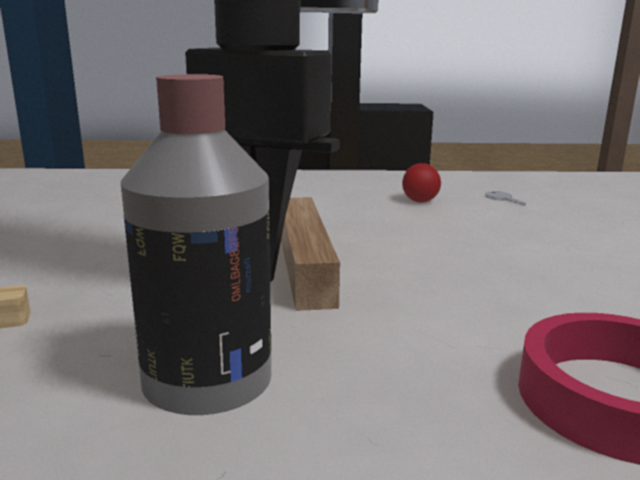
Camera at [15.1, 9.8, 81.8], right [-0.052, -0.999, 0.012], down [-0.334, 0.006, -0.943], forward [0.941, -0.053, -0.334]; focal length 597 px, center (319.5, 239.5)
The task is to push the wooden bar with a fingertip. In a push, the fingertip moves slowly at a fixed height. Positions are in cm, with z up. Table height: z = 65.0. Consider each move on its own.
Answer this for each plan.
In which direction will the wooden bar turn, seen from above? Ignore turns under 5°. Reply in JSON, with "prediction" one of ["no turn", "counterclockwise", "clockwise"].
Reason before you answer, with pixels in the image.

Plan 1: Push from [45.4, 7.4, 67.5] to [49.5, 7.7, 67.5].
Center of mass: [304, 245]
Path: [330, 299] to [320, 270]
Looking along the push, its line passes 0.2 cm right of the center of mass.
That leaves almost no lever to turn it.
Answer: {"prediction": "no turn"}

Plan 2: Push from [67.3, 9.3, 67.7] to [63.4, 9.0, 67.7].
Center of mass: [304, 245]
Path: [292, 193] to [296, 205]
The line of the push goes through the center of mass.
That leaves almost no lever to turn it.
Answer: {"prediction": "no turn"}

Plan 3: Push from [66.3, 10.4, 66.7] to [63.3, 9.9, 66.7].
Center of mass: [304, 245]
Path: [280, 207] to [286, 217]
Looking along the push, its line passes 0.3 cm right of the center of mass.
That leaves almost no lever to turn it.
Answer: {"prediction": "no turn"}
